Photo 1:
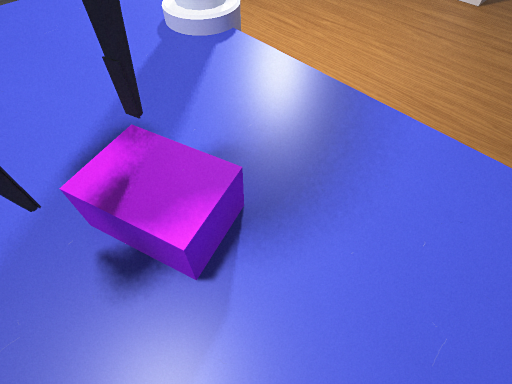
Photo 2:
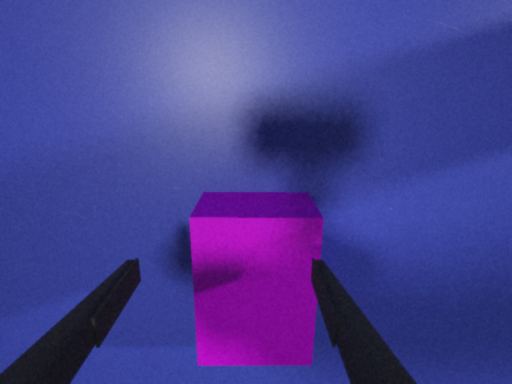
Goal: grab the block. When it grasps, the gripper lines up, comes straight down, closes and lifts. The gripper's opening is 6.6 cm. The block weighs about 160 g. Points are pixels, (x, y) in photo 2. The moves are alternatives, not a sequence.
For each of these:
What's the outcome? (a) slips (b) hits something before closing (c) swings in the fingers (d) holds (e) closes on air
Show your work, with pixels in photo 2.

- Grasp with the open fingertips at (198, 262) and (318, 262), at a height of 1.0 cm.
Way in: clear.
The fingers overlap it by 2.8 cm from their tips.
Width at the pads: 5.6 cm
Once gripped, the pads press on it head-on.
Weight: about 160 g
Center of mass: (255, 275), 0.3 cm horizontally from the middle of where it's gripped
The pads can hold that.
Answer: d

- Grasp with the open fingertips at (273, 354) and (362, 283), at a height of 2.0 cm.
Way in: clear.
The fingers overlap it by 1.8 cm from their tips.
They meet a corner or a slope.
That's too steep for friction to hold.
Answer: a

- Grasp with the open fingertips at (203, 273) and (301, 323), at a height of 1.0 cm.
Way in: a finger hits the block at (194, 304).
Answer: b

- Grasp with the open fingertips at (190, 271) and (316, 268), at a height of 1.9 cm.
Way in: clear.
The fingers overlap it by 1.9 cm from their tips.
Width at the pads: 5.6 cm
Once gripped, the pads press on it head-on.
Weight: about 160 g
Center of mass: (255, 275), 0.3 cm horizontally from the middle of where it's gripped
The pads can hold that.
Answer: d

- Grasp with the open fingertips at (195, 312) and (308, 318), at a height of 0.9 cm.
Way in: clear.
The fingers overlap it by 2.9 cm from their tips.
Width at the pads: 5.7 cm
Once gripped, the pads press on it head-on.
Weight: about 160 g
Center of mass: (255, 275), 3.5 cm horizontally from the middle of where it's gripped
The pads can hold that.
Answer: d

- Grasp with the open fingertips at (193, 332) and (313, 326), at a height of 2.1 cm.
Way in: clear.
The fingers overlap it by 1.7 cm from their tips.
Width at the pads: 5.7 cm
Once gripped, the pads press on it head-on.
Weight: about 160 g
Center of mass: (255, 275), 3.4 cm horizontally from the middle of where it's gripped
The pads can hold that.
Answer: d
